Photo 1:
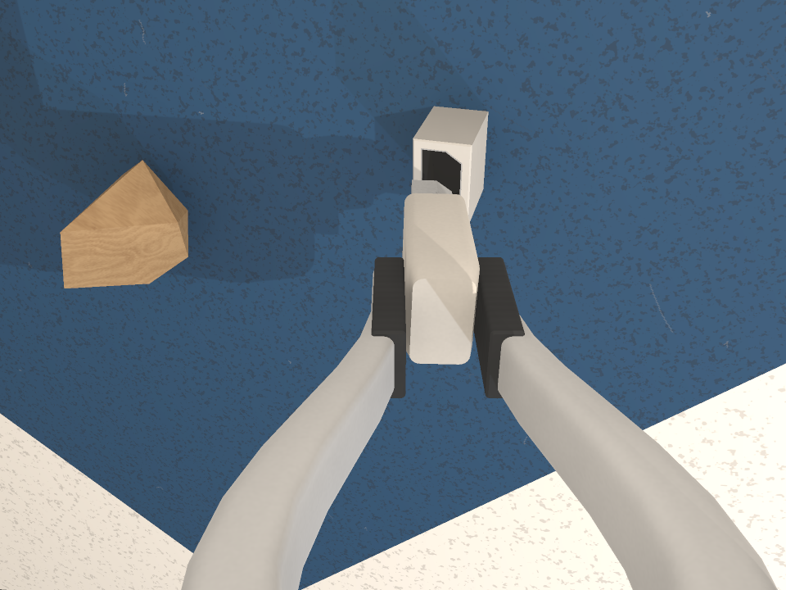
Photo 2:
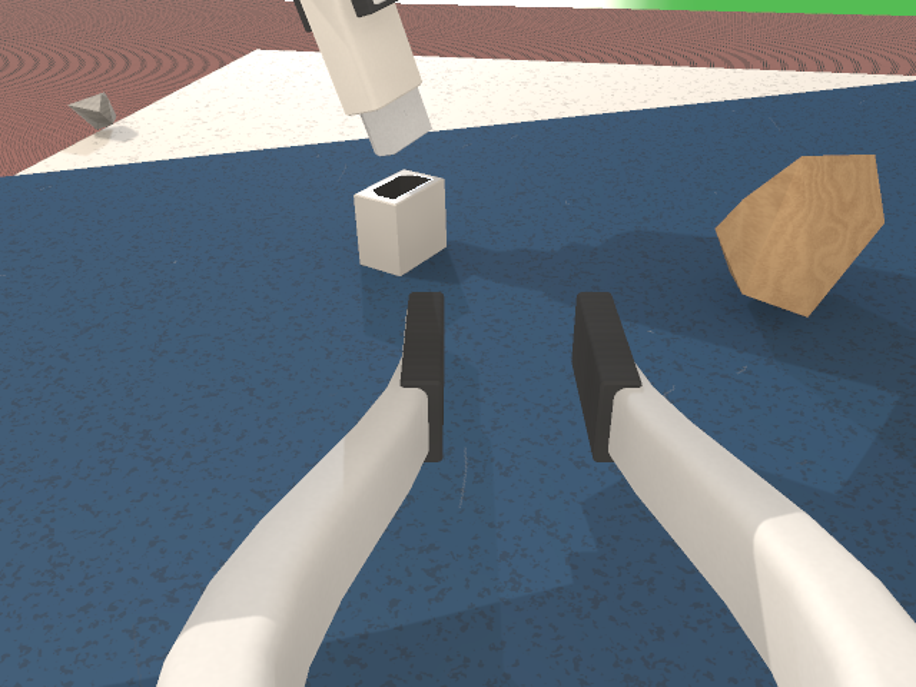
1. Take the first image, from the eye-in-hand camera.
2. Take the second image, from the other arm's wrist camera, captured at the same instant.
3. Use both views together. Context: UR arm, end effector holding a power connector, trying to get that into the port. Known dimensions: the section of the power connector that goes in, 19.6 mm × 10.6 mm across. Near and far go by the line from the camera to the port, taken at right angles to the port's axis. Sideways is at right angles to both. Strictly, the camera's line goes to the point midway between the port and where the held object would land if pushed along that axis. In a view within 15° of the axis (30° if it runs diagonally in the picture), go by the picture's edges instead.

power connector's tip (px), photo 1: (430, 214)
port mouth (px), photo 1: (440, 184)
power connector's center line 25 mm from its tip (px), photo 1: (434, 257)
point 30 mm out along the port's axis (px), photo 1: (412, 240)
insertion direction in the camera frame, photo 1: [0.28, -0.57, 0.77]
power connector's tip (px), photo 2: (401, 143)
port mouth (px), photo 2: (399, 185)
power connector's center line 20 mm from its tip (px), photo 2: (377, 80)
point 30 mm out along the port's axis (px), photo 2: (393, 89)
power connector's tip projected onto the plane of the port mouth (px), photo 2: (403, 183)
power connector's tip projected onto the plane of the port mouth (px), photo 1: (441, 192)
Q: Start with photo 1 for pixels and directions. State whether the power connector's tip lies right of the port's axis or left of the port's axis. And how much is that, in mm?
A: 1.1 mm right
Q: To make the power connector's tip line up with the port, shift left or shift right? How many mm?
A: 1.1 mm left
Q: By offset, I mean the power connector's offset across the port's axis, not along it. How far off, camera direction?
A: 2.1 mm too far from the camera.
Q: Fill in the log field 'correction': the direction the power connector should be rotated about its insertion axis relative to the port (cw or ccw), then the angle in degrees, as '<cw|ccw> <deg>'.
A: ccw 2
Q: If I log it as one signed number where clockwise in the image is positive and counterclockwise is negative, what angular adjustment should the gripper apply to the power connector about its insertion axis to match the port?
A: -2°
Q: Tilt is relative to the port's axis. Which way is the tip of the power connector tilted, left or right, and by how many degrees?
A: Left, 13 degrees
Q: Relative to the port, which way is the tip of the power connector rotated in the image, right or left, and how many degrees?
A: Left, 13 degrees
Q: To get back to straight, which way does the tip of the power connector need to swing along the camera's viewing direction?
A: Toward the camera
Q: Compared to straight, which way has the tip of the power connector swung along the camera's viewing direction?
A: Away from the camera
